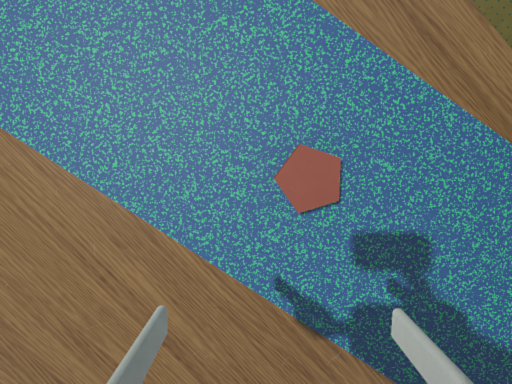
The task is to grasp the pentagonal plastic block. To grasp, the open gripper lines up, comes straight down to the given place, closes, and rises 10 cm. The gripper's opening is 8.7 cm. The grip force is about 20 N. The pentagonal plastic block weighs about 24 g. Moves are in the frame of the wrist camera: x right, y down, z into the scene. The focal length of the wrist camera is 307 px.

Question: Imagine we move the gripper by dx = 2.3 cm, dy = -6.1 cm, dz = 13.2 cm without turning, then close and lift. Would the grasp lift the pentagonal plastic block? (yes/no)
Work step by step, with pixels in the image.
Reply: Open fingertips: (242, 178) and (348, 180)
Their height above the table: 0.6 cm
Way in: clear.
The fingers overlap it by 0.8 cm from their tips.
Width at the pads: 5.1 cm
Once gripped, the pads press on it head-on.
Weight: about 24 g
Center of mass: (309, 178), 0.3 cm horizontally from the middle of where it's gripped
The pads can hold that.
Answer: yes
